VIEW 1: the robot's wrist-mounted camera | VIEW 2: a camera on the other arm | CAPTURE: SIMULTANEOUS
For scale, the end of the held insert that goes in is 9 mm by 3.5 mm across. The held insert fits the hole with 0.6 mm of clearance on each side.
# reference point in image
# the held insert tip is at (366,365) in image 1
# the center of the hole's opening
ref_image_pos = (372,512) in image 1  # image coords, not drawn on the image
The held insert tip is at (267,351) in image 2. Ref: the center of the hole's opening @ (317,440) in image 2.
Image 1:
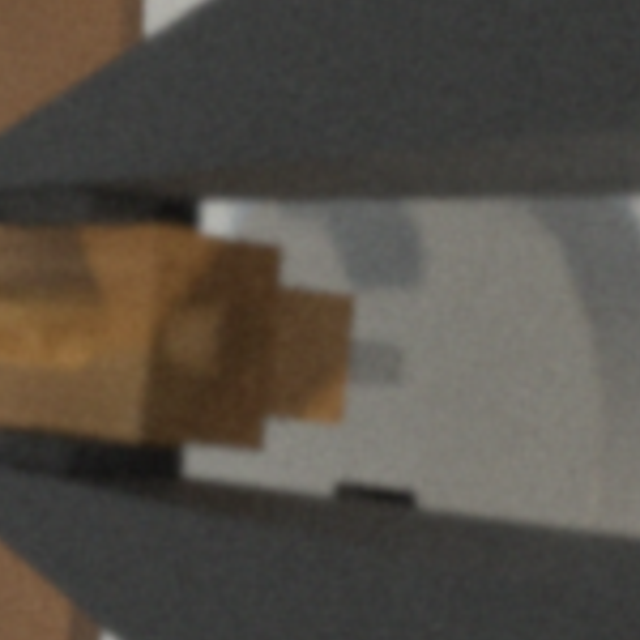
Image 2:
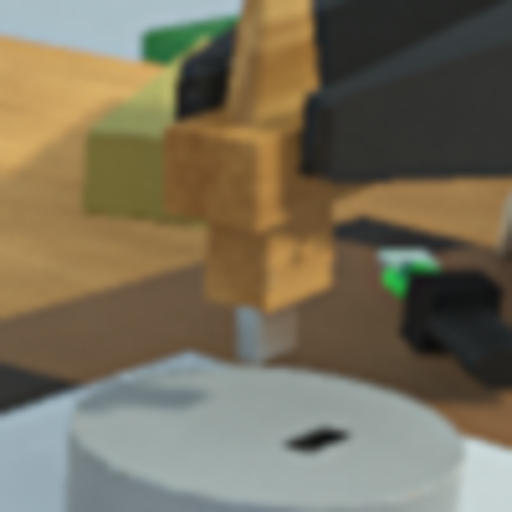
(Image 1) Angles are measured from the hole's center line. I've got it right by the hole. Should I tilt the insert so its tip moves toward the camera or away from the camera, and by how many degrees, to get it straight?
Tip away from the camera, 3°
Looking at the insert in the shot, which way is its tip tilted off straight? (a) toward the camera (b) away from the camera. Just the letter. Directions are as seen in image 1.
a
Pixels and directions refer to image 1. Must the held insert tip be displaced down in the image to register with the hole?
Yes
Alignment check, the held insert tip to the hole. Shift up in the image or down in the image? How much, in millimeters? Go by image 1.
Down, 12.1 mm
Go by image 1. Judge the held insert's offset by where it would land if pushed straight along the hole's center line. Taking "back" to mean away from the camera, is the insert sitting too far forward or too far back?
too far forward
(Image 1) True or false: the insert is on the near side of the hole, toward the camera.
True
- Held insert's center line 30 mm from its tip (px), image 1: (59,328)
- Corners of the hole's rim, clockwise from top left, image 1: (333,478), (419,490), (413,548), (328,533)
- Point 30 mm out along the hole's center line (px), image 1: (98,515)
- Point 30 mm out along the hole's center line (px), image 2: (343,208)
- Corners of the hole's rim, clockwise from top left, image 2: (278,444), (324,425), (355,435), (309,454)
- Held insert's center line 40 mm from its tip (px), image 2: (274,40)
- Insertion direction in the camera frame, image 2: [-0.04, 0.89, 0.45]
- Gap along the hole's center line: 7.5 mm
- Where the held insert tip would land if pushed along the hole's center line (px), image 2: (261,406)
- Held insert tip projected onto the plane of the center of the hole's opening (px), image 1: (428,368)
